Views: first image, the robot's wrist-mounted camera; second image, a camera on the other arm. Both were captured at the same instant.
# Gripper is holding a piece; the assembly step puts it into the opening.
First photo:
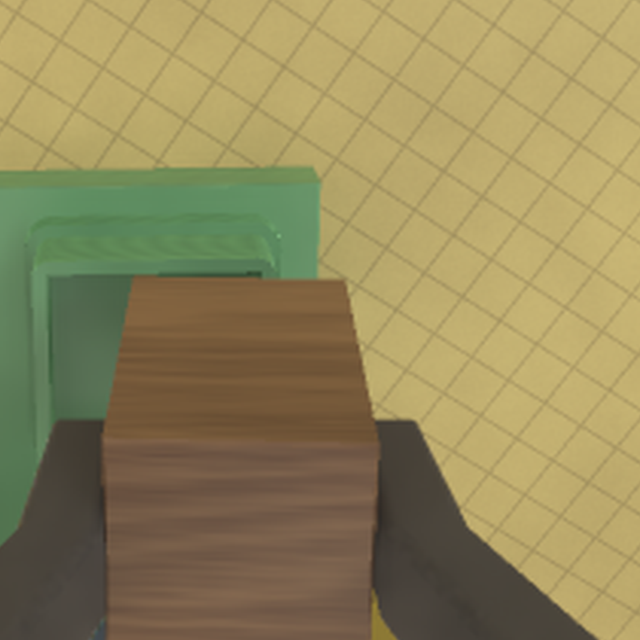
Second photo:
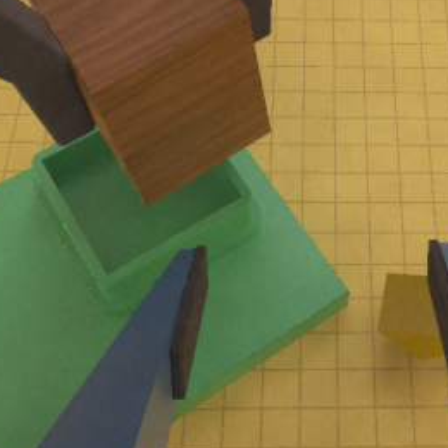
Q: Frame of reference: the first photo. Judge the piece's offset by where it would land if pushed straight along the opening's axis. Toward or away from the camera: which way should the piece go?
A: Away from the camera
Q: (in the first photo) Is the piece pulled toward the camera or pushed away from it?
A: pulled
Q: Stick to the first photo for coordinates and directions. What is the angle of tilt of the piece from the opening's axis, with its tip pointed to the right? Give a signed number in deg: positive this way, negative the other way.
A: 5
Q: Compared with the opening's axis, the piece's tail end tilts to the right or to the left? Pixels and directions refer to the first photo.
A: left
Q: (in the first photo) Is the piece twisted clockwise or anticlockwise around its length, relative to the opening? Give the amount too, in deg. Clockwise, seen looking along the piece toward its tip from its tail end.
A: 0°
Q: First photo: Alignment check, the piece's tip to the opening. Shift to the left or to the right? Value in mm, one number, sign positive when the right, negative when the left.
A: -12.6
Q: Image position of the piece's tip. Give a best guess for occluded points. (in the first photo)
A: (238, 373)
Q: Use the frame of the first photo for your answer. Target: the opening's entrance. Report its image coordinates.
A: (155, 371)
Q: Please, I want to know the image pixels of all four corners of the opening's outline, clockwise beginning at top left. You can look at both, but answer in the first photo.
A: (46, 275), (261, 271), (258, 463), (51, 468)
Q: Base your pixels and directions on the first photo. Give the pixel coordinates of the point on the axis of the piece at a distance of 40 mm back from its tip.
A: (238, 527)
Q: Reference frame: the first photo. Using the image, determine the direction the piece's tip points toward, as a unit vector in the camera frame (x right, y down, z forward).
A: [0.04, -0.25, 0.97]
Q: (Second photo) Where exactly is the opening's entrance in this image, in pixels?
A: (141, 178)
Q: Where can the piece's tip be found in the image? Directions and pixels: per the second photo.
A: (176, 118)
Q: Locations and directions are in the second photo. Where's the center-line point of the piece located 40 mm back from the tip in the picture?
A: (138, 15)
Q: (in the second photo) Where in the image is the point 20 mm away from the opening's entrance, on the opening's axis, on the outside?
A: (128, 132)
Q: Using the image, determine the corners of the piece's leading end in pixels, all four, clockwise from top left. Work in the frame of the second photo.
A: (85, 105), (201, 40), (268, 132), (148, 205)
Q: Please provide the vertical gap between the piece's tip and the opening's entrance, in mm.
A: 9.1 mm
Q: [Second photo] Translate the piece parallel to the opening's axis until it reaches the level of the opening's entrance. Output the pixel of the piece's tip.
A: (180, 139)
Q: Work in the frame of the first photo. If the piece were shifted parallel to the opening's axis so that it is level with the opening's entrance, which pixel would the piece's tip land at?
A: (233, 346)
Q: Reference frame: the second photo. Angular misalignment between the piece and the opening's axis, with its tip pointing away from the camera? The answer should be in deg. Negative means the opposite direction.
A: 1
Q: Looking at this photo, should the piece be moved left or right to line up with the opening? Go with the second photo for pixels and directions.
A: It should be moved left.
